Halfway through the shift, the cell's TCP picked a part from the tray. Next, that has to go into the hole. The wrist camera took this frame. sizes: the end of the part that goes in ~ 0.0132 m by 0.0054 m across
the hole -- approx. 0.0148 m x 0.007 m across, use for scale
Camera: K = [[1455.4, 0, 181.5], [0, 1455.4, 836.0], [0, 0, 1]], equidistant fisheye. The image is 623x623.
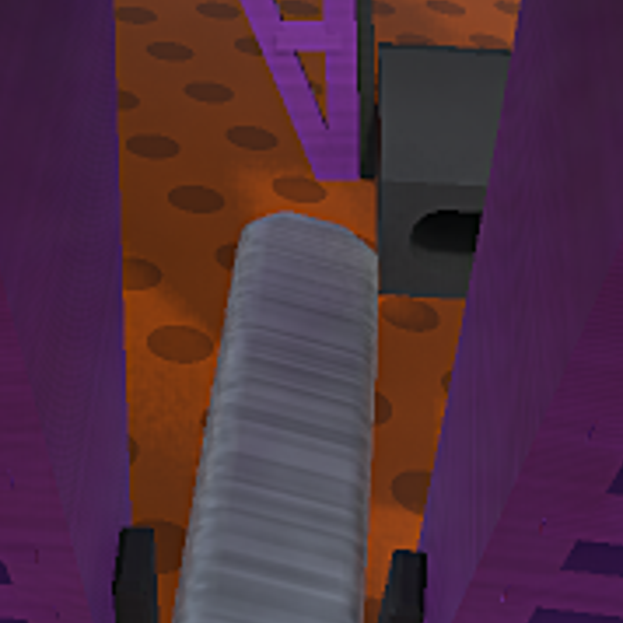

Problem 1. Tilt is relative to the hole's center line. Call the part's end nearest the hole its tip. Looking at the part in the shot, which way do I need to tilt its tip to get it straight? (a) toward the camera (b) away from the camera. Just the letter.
b

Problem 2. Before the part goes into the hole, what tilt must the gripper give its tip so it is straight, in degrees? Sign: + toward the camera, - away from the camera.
-4°

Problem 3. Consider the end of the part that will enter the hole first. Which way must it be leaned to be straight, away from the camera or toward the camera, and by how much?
Away from the camera, 4°

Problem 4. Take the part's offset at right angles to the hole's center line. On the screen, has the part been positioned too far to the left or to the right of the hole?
It has been positioned too far to the left.

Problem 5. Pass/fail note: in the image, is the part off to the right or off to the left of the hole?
Off to the left

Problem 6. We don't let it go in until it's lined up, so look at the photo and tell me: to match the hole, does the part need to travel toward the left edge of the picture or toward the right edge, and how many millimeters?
Toward the right edge, 16.5 mm

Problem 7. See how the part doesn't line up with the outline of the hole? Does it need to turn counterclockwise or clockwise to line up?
counterclockwise

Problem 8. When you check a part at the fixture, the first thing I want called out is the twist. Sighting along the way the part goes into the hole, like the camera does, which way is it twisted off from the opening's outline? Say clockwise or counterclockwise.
clockwise

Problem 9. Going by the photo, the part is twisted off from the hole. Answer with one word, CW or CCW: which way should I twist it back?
CCW

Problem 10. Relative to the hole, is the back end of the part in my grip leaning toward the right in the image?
No

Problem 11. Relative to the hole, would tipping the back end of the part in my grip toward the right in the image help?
Yes

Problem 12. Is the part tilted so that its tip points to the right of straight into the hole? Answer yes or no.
yes
